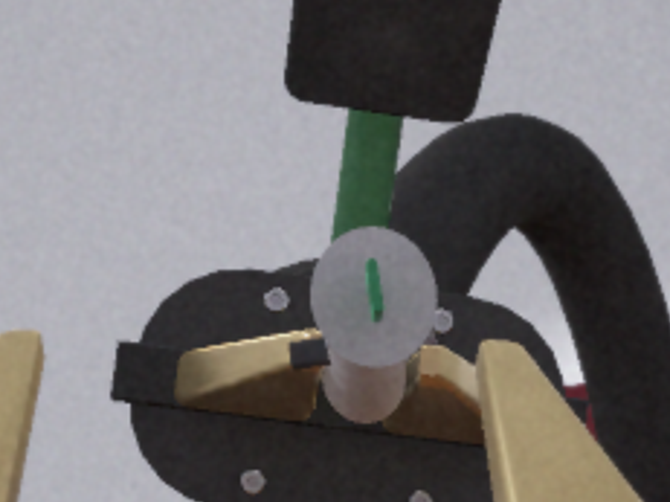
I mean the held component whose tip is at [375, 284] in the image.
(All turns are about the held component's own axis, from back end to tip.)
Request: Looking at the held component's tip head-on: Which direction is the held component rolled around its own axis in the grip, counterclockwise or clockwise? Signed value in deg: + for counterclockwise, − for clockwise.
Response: +15

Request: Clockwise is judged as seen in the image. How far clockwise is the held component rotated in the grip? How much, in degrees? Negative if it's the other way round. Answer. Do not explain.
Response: -15

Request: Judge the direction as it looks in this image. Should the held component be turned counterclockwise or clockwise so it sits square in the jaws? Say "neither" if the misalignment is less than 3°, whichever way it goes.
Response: clockwise

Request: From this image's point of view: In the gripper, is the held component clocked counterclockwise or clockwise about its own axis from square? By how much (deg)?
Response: counterclockwise, 15°
